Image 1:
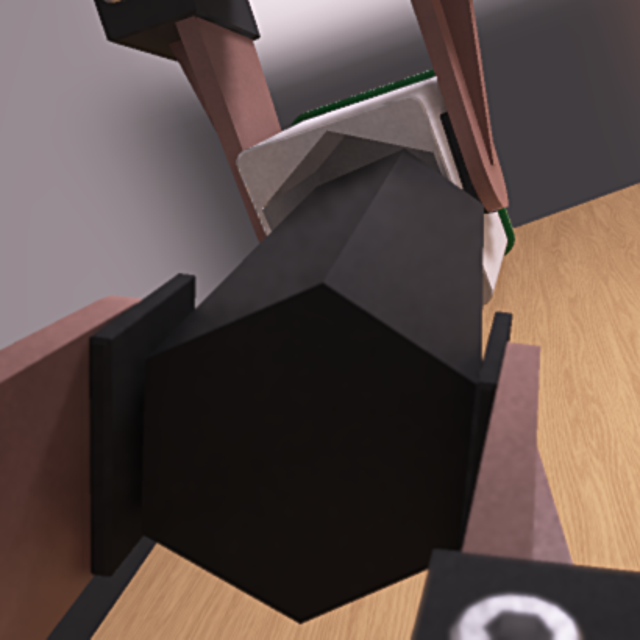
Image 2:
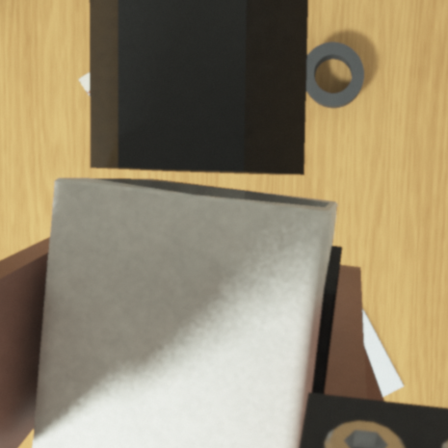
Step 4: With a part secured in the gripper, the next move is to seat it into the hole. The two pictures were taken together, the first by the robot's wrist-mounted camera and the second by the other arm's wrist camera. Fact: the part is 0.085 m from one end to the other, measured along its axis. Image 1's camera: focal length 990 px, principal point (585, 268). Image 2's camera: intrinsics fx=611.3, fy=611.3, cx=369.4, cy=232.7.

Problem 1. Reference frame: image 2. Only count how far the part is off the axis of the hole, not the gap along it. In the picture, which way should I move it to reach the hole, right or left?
right
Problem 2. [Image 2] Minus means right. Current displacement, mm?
3.9 mm
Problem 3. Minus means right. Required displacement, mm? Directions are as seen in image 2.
-3.9 mm
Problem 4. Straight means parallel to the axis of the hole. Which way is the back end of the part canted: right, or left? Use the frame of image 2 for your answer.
It's canted left.
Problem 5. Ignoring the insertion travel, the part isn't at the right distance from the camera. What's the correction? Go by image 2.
Bring it closer to the camera.
